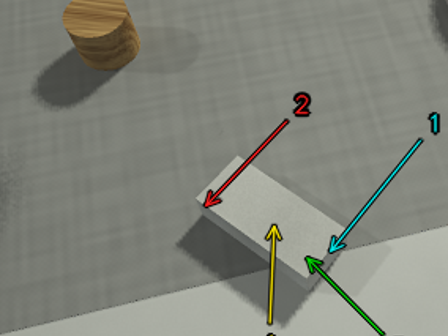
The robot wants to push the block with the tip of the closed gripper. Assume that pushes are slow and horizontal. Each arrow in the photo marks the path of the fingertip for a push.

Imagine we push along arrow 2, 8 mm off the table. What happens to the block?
It slides, and turns counterclockwise by about 45° (seen from above).
